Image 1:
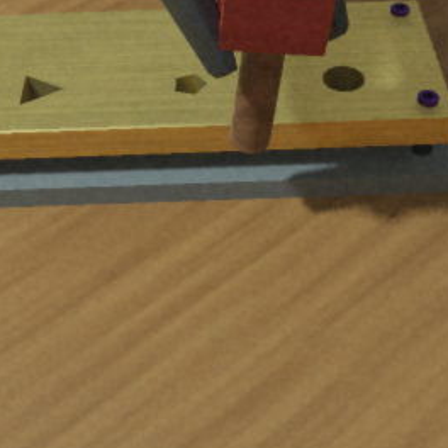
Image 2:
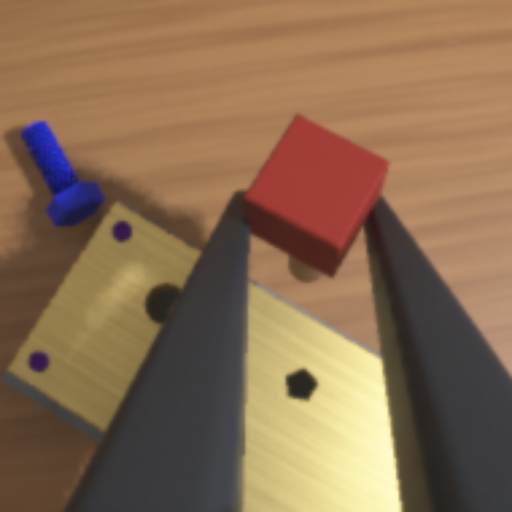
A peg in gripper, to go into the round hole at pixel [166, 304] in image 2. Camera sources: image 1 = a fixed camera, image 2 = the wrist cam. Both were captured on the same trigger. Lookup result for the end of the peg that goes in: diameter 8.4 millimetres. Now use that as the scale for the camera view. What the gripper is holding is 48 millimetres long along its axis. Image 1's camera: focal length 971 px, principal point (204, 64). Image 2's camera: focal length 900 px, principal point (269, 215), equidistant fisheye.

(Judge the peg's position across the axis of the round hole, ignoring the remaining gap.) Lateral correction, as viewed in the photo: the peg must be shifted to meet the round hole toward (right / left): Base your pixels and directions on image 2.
Left
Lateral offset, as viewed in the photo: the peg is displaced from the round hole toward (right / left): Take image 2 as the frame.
Right
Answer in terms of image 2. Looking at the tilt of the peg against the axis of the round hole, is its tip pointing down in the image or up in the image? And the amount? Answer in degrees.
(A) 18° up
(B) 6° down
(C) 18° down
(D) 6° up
B
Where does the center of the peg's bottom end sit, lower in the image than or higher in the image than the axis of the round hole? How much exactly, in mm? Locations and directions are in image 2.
higher, 9 mm
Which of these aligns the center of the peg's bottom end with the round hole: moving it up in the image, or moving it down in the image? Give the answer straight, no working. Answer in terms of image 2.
down
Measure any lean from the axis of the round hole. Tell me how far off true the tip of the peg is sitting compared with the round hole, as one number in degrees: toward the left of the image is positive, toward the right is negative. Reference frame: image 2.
-4°
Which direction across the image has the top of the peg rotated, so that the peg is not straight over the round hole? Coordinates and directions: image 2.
Left
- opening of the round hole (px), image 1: (343, 78)
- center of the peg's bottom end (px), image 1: (249, 139)
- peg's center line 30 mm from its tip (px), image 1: (267, 25)
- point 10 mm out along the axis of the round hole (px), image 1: (345, 43)
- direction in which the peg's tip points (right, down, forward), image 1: [-0.08, 0.76, 0.64]
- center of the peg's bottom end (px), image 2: (306, 264)
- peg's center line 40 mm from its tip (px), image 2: (315, 196)
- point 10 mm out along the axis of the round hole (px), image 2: (164, 296)
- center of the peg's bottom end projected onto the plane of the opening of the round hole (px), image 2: (305, 267)
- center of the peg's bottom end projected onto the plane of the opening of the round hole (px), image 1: (249, 151)
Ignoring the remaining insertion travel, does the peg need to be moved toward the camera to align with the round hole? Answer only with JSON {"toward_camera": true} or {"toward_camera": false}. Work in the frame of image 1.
{"toward_camera": false}
